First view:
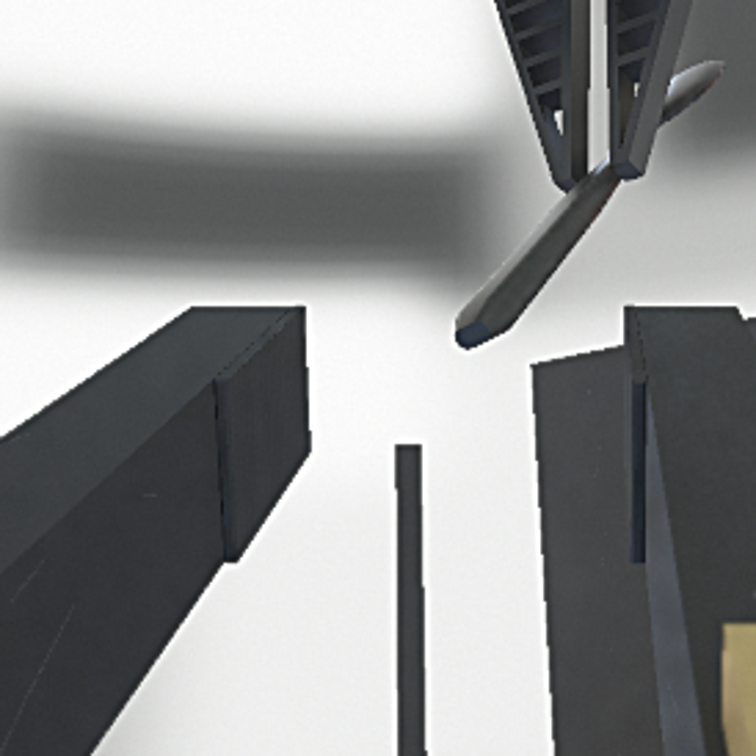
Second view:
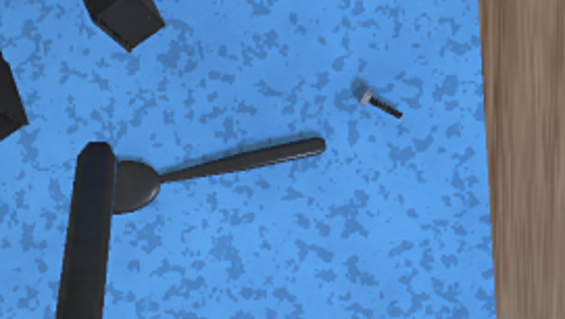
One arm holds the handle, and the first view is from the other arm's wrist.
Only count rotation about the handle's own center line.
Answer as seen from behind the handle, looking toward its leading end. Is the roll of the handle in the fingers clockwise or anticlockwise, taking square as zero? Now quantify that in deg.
clockwise, 10.2°
